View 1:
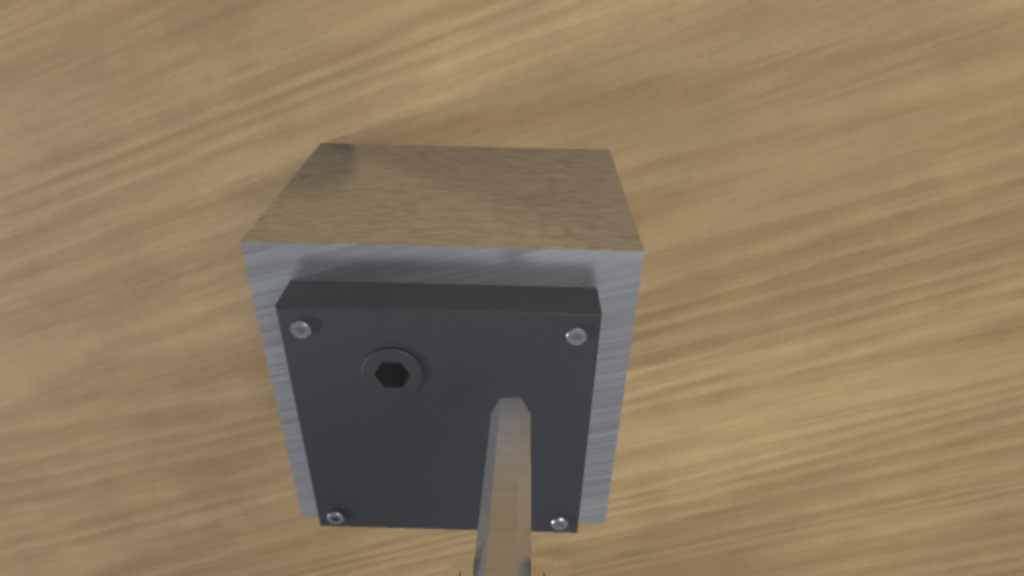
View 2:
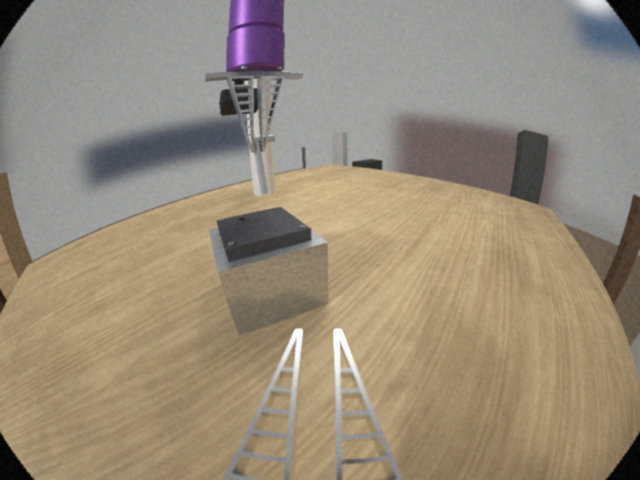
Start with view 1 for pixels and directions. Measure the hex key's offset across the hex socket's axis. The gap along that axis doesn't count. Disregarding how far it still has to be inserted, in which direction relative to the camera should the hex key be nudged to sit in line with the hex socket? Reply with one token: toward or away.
away
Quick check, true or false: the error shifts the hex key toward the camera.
True
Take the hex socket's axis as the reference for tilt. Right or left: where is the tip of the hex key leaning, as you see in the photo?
right
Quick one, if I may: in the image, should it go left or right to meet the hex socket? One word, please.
left
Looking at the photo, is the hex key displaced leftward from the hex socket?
No
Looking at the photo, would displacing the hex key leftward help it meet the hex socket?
Yes
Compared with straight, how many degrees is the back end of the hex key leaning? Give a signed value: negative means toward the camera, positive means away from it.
-14.3°
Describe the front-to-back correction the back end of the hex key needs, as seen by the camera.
Leaning away from the camera
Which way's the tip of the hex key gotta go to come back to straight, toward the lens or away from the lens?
Toward
